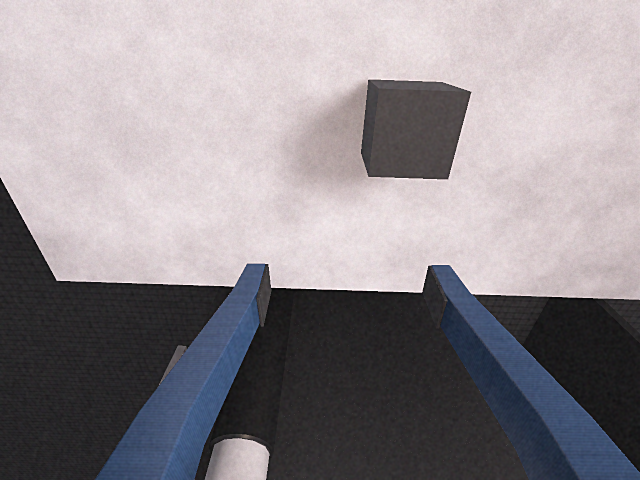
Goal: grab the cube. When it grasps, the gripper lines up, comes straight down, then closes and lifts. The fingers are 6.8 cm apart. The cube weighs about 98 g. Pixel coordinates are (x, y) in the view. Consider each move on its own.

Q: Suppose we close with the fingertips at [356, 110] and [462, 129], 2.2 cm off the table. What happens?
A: It's held firmly, and lifts cleanly.

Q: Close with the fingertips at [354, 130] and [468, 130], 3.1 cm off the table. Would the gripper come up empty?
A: No

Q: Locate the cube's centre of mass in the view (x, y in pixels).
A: [406, 127]

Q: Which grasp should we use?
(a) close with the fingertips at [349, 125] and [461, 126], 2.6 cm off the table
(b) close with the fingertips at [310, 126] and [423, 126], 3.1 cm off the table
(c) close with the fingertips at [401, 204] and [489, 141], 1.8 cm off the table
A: (a)

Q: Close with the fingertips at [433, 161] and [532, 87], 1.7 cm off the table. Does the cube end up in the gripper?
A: No.

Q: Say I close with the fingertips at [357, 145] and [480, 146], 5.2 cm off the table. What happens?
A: The fingers miss it, and close on air.
